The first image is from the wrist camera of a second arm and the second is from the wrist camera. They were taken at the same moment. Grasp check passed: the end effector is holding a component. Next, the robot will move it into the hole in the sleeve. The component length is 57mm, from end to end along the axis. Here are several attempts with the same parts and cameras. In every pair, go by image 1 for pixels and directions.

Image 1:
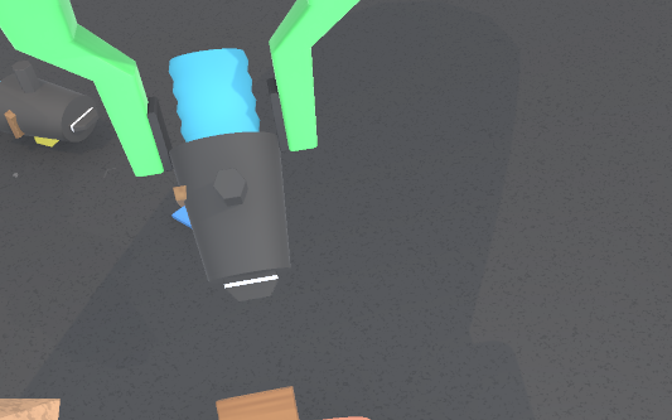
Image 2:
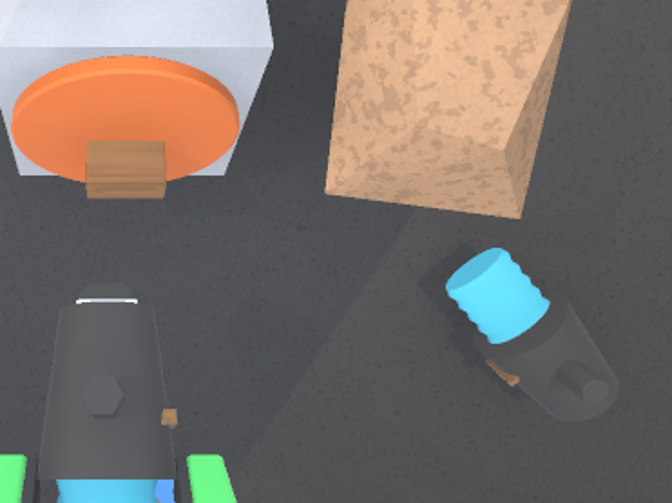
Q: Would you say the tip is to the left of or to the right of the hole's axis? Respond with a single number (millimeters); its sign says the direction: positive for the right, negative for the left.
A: 4.2

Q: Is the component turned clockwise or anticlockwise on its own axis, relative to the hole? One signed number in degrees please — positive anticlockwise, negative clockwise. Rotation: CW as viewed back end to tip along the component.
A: 2

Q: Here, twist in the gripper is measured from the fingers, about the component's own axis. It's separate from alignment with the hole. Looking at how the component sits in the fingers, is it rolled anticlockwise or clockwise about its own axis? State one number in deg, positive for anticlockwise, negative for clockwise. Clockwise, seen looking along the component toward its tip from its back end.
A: 2

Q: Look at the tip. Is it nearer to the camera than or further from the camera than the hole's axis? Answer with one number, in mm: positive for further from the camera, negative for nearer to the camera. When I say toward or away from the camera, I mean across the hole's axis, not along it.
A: -1.5

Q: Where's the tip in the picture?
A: (254, 298)

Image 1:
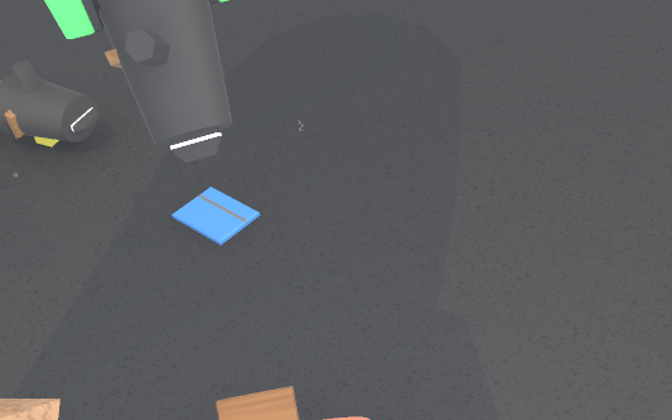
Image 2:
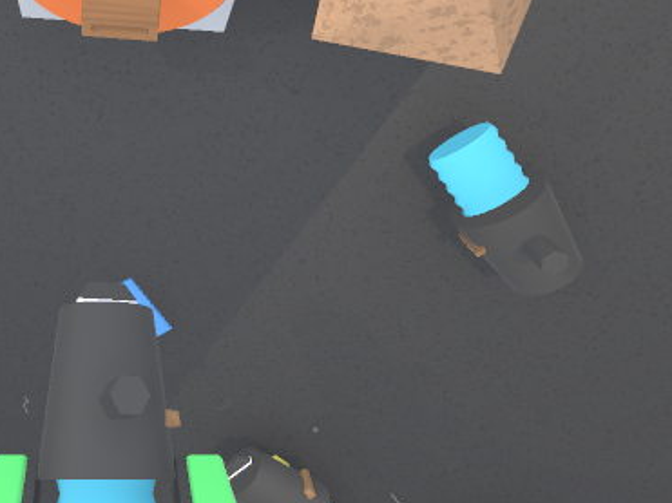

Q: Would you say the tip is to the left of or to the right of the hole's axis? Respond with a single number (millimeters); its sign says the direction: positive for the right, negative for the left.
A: -1.7

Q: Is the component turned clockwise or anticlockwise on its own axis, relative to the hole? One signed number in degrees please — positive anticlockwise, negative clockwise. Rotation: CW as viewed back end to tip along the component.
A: -13

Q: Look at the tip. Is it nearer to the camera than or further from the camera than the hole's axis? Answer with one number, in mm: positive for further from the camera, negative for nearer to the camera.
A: 4.9

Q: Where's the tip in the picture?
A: (201, 158)

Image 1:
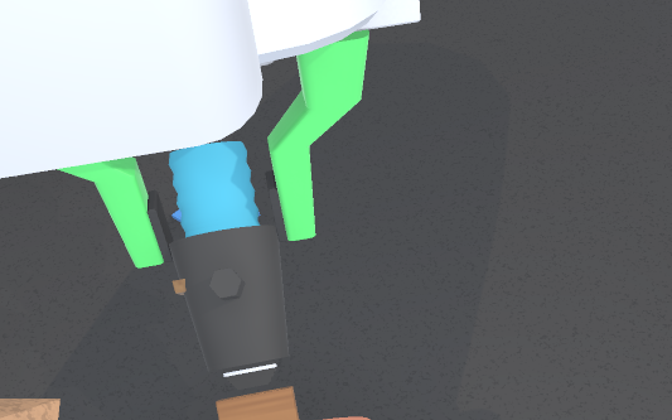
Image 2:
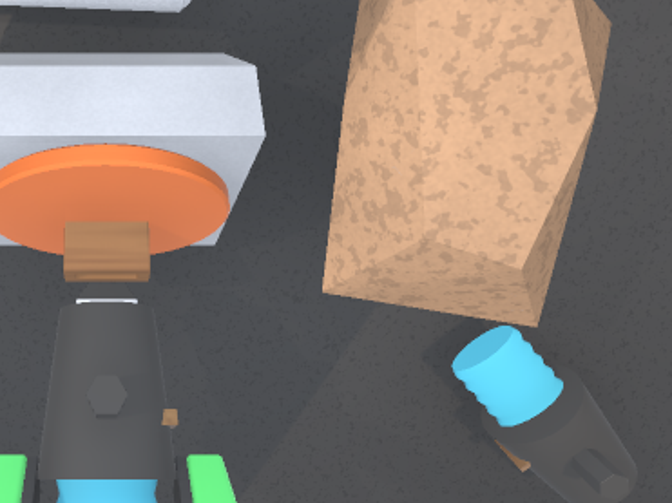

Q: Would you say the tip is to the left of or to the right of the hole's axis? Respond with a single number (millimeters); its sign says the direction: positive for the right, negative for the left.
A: 0.0

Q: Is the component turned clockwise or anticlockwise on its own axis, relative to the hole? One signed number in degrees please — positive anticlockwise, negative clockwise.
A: 0

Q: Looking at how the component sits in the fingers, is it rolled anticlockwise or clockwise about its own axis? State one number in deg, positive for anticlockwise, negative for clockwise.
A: 0

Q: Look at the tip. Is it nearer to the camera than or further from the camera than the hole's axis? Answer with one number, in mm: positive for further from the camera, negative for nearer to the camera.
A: 0.0

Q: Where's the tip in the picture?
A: (253, 386)

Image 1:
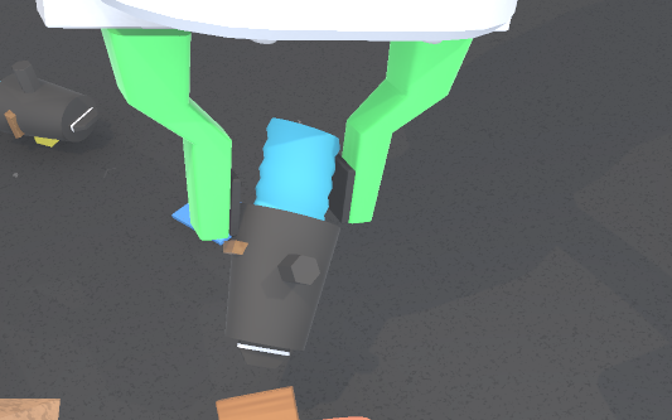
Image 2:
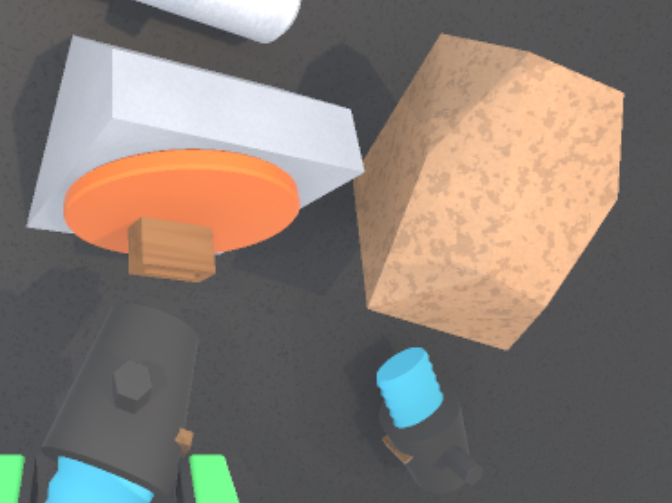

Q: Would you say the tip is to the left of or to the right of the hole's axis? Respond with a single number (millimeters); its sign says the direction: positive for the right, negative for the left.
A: 2.6

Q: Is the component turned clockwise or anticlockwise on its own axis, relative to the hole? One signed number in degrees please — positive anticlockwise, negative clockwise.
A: 22

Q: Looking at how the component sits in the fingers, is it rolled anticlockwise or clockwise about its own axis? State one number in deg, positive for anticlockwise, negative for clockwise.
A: -2

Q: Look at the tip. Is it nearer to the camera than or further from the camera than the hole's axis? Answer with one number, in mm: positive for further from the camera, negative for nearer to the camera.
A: 0.7

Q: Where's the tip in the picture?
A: (260, 366)
